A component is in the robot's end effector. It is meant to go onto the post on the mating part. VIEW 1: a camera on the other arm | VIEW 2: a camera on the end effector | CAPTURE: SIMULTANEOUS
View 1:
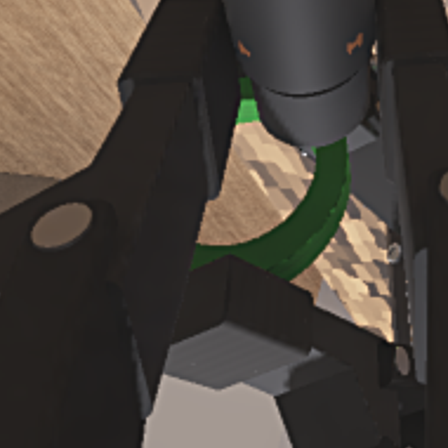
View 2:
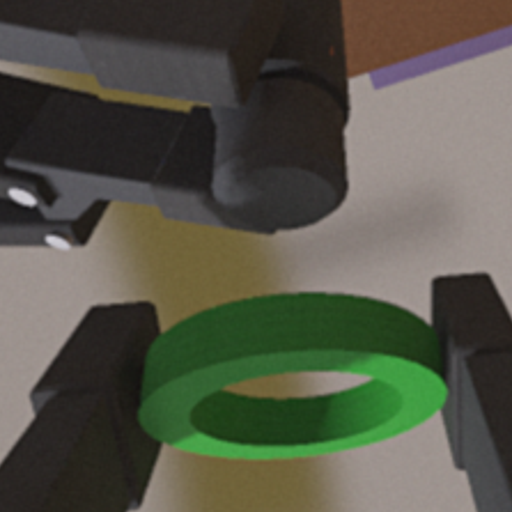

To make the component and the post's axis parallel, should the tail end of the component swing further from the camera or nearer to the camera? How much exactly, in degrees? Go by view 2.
further, 1°
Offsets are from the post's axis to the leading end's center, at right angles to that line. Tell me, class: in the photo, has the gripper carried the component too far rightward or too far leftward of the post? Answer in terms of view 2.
It has carried it too far rightward.
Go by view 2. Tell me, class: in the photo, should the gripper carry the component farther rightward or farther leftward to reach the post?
It should carry it farther leftward.
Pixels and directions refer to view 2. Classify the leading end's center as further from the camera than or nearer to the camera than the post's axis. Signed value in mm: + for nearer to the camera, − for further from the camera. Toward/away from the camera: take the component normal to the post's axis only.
-16
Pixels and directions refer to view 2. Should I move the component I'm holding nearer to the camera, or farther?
I should move it nearer.
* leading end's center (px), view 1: [237, 165]
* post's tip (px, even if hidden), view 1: [315, 104]
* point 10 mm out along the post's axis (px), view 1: [319, 136]
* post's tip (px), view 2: [282, 201]
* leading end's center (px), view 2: [298, 360]
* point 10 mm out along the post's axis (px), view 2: [282, 260]
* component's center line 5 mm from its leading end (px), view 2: [299, 393]
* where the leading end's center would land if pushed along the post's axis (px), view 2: [297, 257]
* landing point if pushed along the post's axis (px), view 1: [221, 108]
